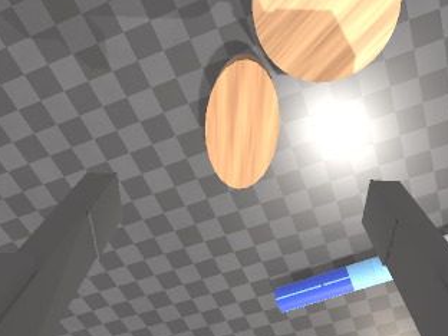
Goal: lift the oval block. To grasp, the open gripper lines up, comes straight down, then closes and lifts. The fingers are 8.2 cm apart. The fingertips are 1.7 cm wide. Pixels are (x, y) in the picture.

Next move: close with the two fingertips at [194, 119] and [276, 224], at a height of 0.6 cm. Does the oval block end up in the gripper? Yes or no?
No
